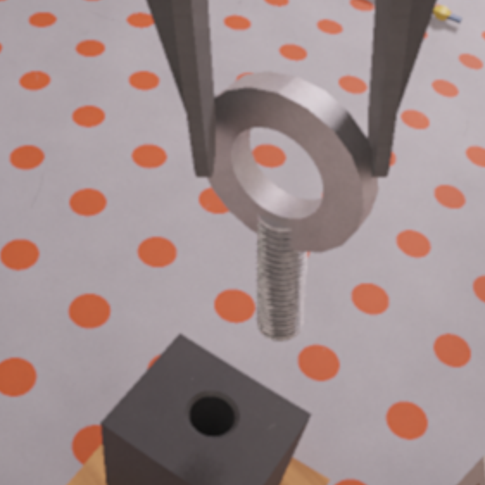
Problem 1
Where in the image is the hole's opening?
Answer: [212, 414]

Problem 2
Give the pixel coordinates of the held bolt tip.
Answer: [279, 324]

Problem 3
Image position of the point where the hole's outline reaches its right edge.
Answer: [235, 420]

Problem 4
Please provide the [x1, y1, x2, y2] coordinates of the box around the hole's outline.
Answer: [189, 394, 235, 435]

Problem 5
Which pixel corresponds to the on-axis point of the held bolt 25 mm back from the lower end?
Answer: [282, 243]

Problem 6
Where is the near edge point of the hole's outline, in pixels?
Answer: [206, 434]

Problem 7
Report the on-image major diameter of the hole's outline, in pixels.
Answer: 47

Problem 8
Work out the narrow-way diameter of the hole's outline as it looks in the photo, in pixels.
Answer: 41

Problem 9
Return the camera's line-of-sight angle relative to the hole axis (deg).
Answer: 27

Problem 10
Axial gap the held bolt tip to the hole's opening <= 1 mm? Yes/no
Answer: No

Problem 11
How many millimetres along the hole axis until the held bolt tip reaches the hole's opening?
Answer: 16 mm

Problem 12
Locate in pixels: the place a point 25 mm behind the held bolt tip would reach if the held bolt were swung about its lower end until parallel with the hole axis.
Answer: [301, 251]

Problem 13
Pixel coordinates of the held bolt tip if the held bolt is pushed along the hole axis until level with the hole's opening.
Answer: [268, 361]

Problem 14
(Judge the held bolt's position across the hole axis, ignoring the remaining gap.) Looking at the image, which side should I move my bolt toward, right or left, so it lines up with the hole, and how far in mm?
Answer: Left, 9 mm

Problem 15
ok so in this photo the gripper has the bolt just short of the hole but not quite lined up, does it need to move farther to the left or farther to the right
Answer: farther to the left

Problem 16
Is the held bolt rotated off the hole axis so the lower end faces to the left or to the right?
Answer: Right

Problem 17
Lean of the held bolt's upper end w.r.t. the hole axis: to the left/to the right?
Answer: Left

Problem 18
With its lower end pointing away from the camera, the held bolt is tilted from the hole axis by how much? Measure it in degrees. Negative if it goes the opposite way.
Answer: -3

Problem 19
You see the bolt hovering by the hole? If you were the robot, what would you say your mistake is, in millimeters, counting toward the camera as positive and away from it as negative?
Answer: -17 mm

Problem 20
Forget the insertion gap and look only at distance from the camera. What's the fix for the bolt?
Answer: Move it toward the camera.
